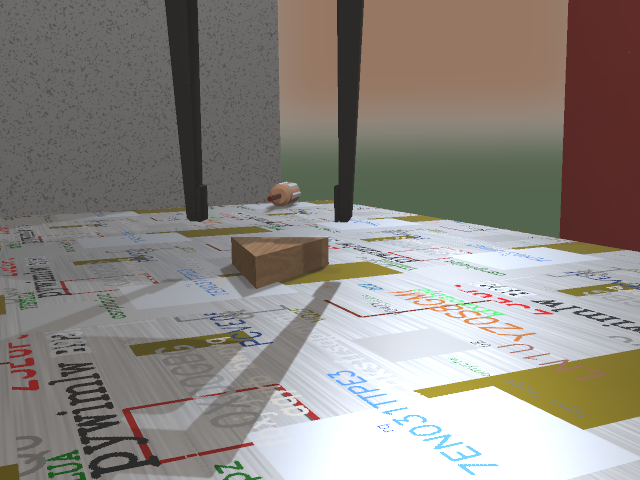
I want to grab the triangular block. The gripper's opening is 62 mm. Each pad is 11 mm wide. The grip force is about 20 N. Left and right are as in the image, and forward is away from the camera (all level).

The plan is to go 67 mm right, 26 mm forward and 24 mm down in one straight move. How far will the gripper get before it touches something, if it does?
About 33 mm
